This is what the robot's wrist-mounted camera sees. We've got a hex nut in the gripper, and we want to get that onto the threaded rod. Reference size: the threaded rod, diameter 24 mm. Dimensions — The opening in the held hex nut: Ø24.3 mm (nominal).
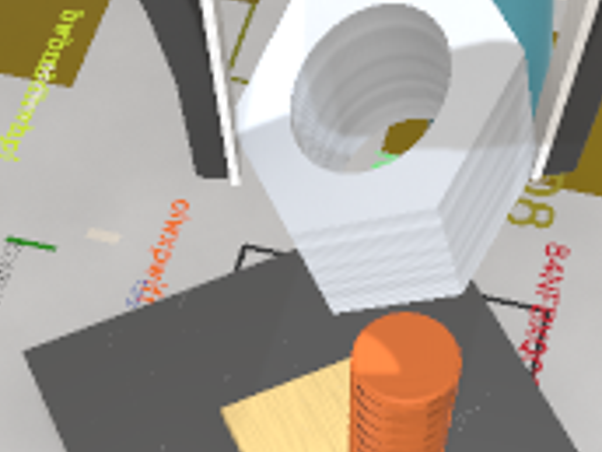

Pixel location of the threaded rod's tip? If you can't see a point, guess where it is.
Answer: (406, 355)
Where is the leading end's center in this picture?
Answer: (402, 191)
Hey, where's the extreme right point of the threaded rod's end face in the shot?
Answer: (457, 359)
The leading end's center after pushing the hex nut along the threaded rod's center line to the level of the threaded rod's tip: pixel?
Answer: (388, 356)
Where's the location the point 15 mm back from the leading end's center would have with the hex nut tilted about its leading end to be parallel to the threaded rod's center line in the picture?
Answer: (409, 96)
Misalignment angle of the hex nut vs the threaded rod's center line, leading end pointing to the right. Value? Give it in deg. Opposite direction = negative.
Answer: 17
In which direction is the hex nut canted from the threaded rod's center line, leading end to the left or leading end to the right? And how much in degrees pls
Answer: 17 deg right
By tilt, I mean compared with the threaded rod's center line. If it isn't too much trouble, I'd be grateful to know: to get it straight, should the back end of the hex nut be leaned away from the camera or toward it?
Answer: Away
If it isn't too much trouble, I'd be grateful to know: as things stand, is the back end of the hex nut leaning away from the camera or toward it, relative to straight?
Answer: Toward
